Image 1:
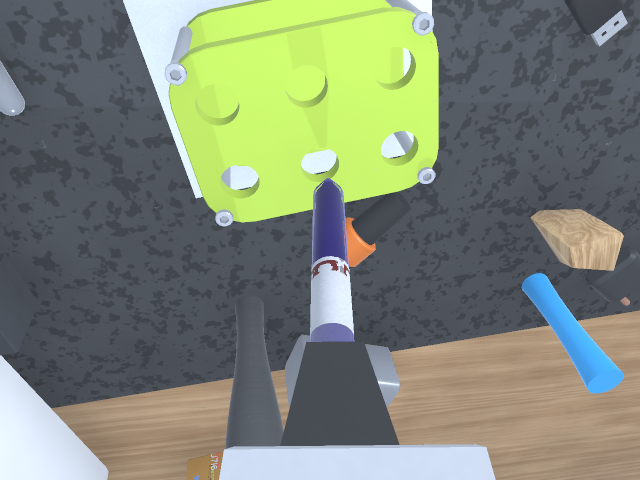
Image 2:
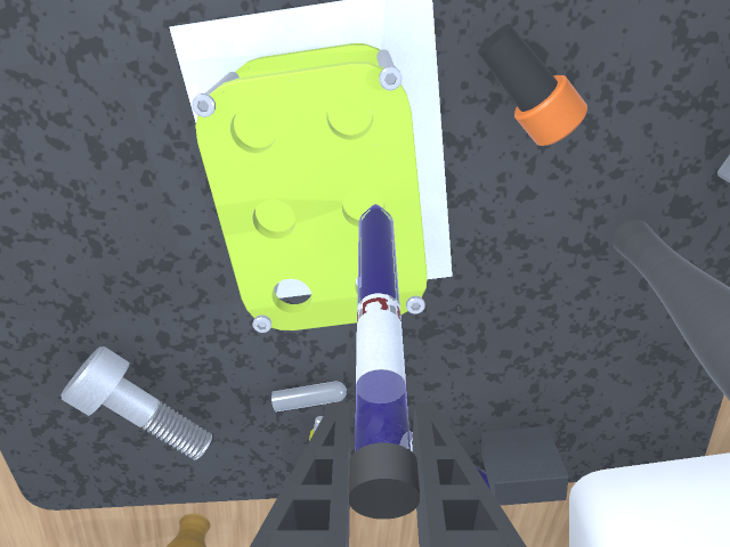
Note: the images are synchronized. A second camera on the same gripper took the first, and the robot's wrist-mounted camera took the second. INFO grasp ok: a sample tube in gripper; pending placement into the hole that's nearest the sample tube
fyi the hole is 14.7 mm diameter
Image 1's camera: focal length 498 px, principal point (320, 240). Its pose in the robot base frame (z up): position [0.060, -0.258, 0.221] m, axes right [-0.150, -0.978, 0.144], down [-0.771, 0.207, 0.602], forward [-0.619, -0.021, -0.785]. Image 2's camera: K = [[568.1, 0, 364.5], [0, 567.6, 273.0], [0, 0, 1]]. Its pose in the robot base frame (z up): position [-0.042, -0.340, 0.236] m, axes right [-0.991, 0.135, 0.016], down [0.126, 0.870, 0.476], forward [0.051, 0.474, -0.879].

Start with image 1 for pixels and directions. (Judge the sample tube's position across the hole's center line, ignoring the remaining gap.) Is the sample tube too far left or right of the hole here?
right
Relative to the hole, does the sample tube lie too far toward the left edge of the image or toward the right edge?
It lies too far toward the right edge.
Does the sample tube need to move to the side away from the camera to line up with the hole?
No
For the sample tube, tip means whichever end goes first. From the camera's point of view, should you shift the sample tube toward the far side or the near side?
The near side
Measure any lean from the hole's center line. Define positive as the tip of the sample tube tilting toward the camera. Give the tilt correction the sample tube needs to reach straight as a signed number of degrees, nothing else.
3
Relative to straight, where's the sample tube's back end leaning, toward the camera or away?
It's leaning toward the camera.
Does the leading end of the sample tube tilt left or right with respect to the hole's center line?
Right
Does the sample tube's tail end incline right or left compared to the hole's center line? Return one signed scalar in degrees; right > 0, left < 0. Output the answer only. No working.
-8
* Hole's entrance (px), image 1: (320, 165)
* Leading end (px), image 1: (328, 181)
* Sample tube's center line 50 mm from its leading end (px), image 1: (330, 266)
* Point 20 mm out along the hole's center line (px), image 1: (328, 193)
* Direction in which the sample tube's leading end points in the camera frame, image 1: [0.00, -0.60, 0.80]
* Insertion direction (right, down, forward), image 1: [-0.14, -0.60, 0.79]
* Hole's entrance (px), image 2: (363, 207)
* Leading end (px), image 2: (375, 207)
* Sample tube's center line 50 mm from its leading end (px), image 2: (378, 305)
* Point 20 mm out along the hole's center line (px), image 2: (364, 231)
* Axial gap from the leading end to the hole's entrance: 5.5 mm
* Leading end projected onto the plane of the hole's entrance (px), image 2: (375, 201)
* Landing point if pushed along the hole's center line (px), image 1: (325, 173)
